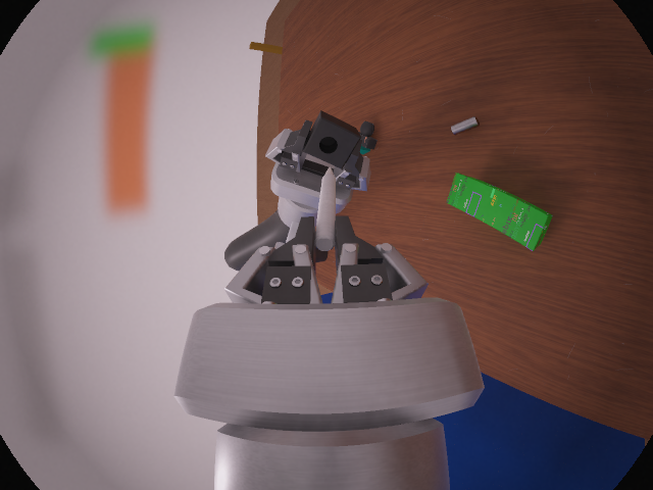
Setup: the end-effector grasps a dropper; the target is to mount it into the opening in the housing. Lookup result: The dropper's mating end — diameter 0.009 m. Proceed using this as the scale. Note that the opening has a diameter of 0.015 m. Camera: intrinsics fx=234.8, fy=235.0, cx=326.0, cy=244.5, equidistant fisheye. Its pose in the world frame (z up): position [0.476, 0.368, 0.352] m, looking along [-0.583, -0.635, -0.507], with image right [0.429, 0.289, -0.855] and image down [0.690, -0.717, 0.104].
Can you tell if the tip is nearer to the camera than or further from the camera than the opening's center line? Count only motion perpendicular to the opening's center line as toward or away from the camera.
Further

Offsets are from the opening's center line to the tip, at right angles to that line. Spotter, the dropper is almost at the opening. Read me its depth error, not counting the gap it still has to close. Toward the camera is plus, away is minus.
-16.8 mm

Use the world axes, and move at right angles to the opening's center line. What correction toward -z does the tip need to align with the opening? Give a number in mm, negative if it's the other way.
-5.2

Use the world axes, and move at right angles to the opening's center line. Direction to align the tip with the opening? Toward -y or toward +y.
+y

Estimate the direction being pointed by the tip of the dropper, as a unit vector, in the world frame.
[-0.87, -0.01, -0.49]

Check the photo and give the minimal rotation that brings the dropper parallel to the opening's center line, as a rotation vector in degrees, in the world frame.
[0, 4, -1]

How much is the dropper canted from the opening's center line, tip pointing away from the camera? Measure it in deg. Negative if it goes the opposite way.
2

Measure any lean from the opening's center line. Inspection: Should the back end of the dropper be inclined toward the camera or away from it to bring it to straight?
The back end should be inclined 2° away from the camera.

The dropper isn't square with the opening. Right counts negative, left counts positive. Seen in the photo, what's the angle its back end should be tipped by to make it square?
-3°

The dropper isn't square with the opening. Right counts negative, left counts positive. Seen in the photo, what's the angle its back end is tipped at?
3°

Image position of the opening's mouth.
(328, 145)

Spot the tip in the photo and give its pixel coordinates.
(329, 168)

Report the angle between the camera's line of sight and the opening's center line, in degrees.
18

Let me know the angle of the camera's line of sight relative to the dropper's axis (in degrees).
21

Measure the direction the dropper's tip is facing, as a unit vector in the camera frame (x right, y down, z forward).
[0.04, -0.64, 0.76]

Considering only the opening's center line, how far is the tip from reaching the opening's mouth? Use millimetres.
Unclear at this size: probably 4 to 25 mm. A closer look would settle it.

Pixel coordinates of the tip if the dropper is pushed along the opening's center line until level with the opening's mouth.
(329, 163)
